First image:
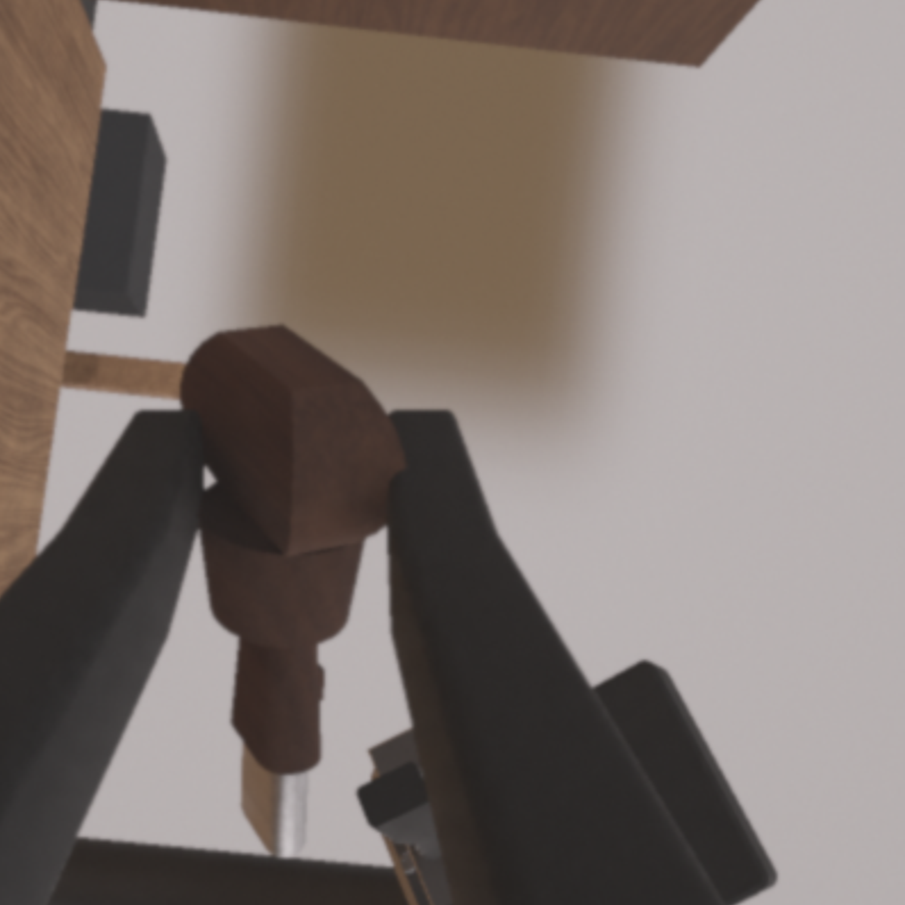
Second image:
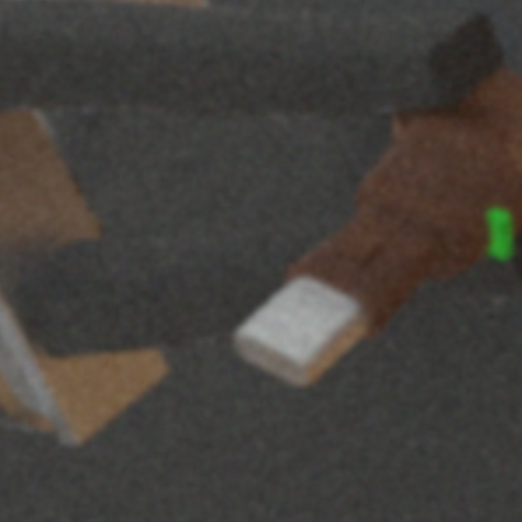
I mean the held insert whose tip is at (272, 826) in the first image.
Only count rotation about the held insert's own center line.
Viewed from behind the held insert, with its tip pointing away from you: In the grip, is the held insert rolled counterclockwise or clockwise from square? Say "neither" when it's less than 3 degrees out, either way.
counterclockwise
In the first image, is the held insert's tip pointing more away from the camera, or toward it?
away
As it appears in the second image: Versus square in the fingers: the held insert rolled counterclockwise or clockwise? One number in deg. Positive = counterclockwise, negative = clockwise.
-27.2
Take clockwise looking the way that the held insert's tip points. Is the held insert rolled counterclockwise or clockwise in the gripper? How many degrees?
counterclockwise, 27.2 degrees
